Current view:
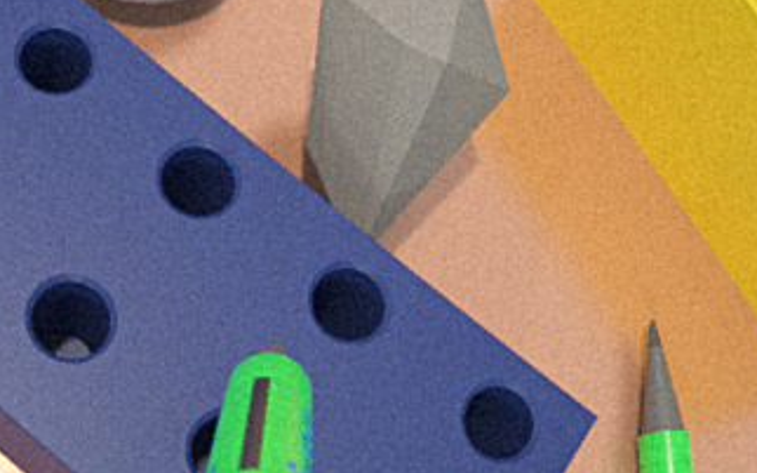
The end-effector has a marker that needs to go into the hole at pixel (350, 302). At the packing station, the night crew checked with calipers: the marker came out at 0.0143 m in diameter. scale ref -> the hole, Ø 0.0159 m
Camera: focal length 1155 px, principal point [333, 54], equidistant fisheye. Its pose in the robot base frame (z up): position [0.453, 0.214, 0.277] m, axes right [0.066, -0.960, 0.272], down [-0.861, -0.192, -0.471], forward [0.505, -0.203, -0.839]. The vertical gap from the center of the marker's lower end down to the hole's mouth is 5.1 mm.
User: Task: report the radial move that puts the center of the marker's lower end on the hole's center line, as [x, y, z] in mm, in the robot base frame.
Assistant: [12.4, -16.1, 0.0]

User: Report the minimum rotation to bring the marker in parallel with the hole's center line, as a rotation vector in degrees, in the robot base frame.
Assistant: [11, 31, 0]

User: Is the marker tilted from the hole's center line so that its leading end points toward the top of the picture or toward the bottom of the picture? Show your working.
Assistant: Leading end at [275, 342]
50 mm back along its center line: [265, 426]
If it were straight, that would be at [347, 264]
The difference has a component of 154.5 px toward the bottom of the picture
At about 6.15 px/mm, that's 154.5 / 6.15 = 25.1 mm
Its back end leans asin(25.1 / 50) = 30° that way, so its leading end points toward the top of the picture
=> up

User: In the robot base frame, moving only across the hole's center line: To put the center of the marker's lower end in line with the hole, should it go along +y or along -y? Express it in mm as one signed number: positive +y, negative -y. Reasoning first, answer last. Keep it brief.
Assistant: Move right ≈ 16.9 mm, along [0.07, -1.00, 0.00]
Move toward the bottom of the picture ≈ -11.3 mm, along [-1.00, -0.07, 0.00]
y: 16.9 × -1.0 + -11.3 × -0.07 = -16.1 mm
=> -16.1

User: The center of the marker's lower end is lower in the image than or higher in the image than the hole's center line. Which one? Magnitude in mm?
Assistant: 11.3 mm lower

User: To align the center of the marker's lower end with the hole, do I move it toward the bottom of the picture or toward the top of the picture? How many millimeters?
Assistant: 11.3 mm up

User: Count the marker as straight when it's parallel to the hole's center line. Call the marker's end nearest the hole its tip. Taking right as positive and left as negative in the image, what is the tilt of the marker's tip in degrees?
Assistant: 13°

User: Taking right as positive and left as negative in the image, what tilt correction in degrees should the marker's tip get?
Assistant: -13°
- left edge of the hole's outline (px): [313, 299]
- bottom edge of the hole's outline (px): [350, 339]
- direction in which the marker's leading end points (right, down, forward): [-0.02, -0.01, 1.00]
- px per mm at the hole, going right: 4.6
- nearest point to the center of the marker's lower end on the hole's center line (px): [357, 295]
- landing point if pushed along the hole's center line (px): [270, 348]
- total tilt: 33°
